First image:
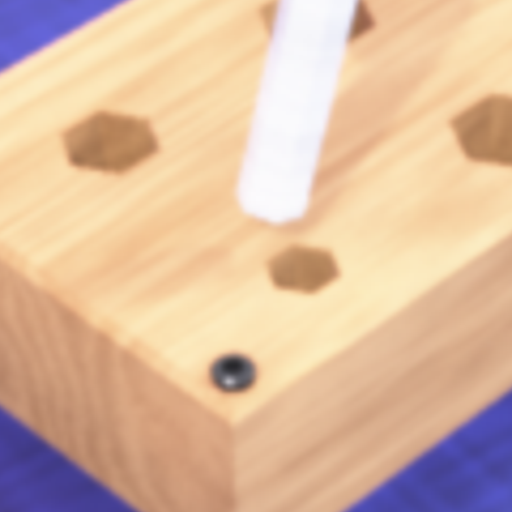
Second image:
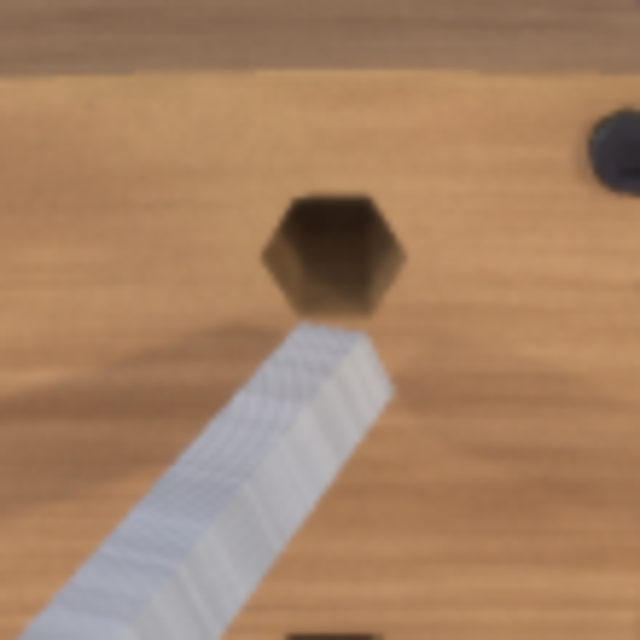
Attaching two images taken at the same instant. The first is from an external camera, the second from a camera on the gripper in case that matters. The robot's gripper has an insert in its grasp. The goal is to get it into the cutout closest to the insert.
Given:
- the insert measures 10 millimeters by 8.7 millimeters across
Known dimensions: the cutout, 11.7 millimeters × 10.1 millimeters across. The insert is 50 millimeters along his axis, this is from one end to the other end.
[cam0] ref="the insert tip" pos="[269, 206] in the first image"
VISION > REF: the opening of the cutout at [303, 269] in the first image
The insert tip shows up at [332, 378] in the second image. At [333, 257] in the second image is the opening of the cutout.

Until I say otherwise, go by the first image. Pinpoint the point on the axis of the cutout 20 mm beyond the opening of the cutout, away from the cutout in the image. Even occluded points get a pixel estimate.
[302, 159]

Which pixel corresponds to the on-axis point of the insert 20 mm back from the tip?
[299, 80]

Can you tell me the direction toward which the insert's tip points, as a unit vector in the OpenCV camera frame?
[-0.20, 0.78, 0.60]

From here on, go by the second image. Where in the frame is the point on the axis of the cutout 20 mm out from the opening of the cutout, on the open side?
[333, 360]

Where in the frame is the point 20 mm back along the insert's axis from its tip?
[240, 493]

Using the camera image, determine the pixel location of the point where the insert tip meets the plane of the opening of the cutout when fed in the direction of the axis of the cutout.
[332, 340]

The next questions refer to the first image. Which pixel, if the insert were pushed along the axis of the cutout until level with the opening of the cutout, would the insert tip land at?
[270, 246]

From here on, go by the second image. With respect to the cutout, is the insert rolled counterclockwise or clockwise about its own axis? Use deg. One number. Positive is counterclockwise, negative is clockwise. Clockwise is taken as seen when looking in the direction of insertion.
-3

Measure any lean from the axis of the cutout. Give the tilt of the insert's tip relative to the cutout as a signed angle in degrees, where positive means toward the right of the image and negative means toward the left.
+17°

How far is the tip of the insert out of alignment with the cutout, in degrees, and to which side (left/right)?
17 degrees, right

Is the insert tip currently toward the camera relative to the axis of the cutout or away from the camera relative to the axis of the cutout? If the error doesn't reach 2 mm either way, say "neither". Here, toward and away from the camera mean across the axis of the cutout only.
Away

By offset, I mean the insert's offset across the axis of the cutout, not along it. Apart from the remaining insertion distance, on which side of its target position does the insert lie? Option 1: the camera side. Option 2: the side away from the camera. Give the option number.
2
